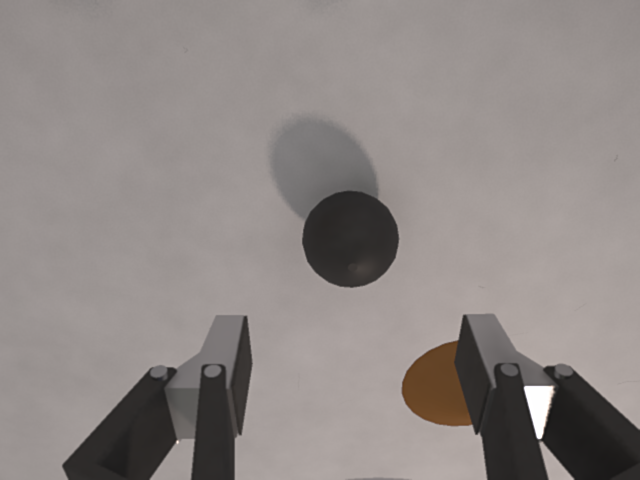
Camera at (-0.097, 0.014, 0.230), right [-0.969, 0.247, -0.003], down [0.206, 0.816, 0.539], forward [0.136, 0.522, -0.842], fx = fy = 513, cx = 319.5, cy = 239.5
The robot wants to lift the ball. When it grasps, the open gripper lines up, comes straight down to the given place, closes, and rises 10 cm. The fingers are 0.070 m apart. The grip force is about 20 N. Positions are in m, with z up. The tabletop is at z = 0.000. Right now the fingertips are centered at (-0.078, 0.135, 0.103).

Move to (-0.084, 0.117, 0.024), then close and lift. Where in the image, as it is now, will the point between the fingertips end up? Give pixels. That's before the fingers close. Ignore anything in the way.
(349, 184)

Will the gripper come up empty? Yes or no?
Yes

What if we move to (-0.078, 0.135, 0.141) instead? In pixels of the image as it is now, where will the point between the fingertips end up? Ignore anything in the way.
(361, 437)

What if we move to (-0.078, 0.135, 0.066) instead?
(349, 274)

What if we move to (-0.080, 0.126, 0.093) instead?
(353, 301)

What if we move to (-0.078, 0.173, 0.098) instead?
(374, 401)

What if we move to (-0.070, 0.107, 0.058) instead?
(311, 209)

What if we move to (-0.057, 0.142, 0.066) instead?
(303, 298)

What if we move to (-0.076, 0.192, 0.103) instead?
(380, 444)

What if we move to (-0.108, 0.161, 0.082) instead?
(440, 335)
